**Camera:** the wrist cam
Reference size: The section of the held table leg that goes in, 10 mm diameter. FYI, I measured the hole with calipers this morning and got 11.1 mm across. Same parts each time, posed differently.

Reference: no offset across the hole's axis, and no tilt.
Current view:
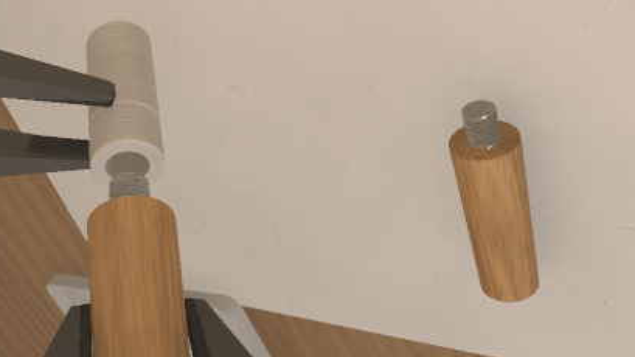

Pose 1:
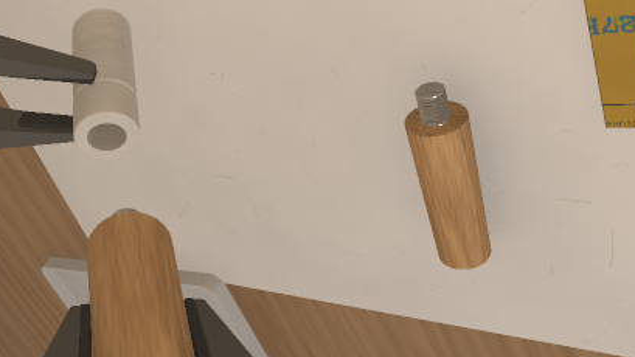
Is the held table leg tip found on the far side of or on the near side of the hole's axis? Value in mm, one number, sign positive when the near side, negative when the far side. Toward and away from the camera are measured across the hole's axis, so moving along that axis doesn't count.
-1.0
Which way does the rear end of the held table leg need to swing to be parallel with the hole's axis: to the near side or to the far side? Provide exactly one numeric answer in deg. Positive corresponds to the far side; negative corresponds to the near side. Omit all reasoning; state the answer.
22
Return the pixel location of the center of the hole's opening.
(106, 137)
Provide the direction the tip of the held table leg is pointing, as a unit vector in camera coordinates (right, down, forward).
[-0.07, -0.43, 0.90]

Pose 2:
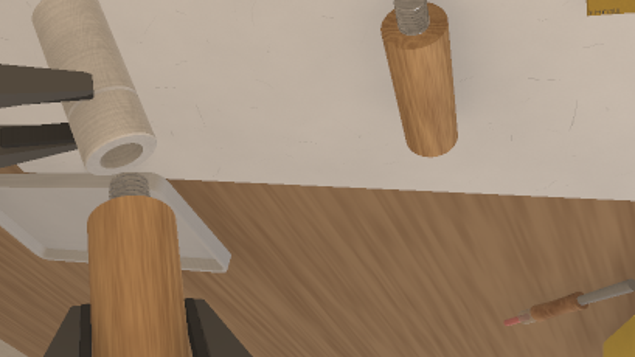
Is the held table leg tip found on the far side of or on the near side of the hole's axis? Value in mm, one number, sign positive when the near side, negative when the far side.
-3.9
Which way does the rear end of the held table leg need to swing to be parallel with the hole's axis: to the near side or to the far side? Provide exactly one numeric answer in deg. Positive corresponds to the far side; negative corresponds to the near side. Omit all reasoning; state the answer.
17
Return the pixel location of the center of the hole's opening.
(121, 155)
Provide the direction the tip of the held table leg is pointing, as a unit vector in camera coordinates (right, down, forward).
[-0.06, -0.74, 0.67]

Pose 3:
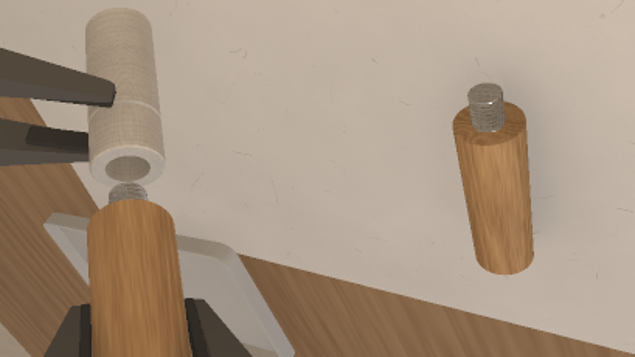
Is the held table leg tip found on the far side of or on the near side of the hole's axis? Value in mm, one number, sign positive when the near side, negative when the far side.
-5.6
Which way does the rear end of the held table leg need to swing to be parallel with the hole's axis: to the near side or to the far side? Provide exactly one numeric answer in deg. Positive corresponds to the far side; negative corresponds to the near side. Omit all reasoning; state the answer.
14
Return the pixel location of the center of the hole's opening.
(127, 168)
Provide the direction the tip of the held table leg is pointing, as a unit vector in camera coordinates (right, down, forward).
[-0.06, -0.65, 0.76]
